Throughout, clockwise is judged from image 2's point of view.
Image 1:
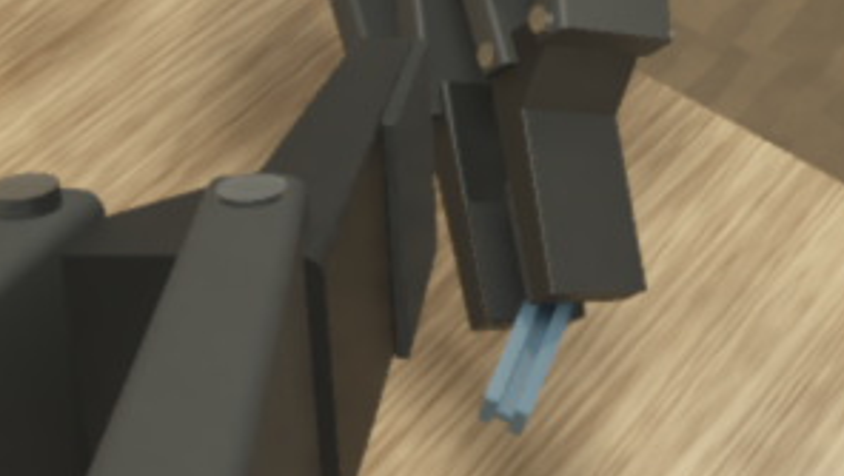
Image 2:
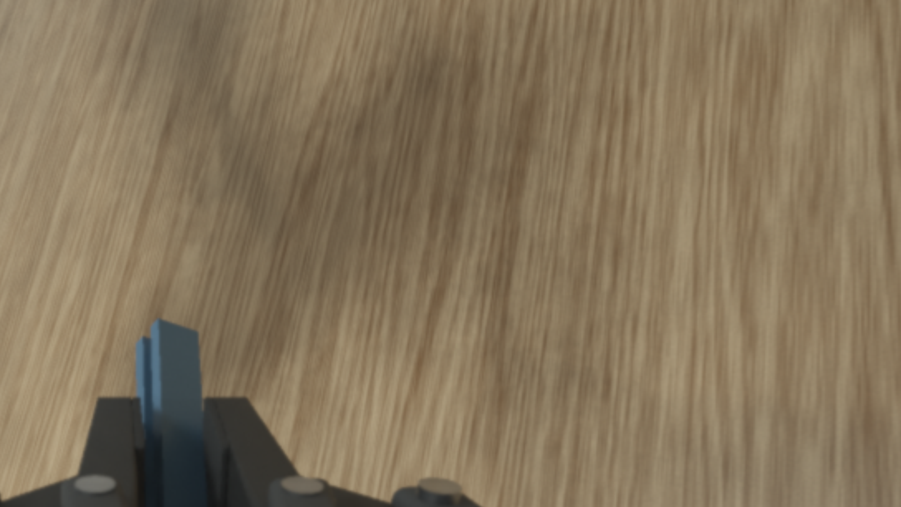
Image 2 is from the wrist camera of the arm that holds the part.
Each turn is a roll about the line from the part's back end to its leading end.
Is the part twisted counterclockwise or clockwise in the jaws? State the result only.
clockwise

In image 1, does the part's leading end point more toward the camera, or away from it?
toward
